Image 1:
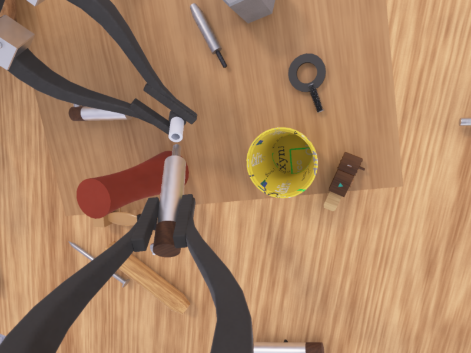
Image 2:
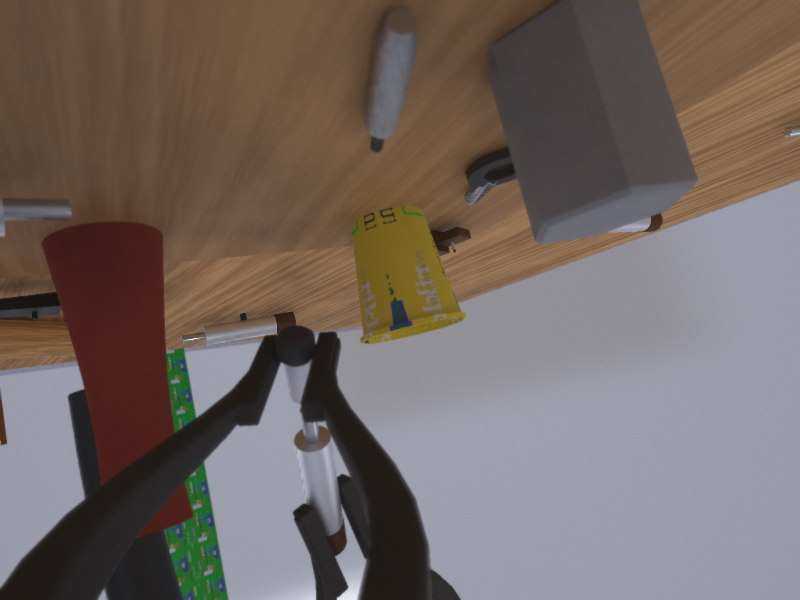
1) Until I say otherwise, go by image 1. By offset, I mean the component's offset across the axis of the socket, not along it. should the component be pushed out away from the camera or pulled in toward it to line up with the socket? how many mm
pulled in toward the camera, 1.1 mm
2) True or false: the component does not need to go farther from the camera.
True
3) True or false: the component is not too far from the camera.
False
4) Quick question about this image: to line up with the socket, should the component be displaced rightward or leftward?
It should be displaced leftward.
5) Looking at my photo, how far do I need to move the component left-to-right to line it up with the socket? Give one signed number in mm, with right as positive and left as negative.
-1.5 mm
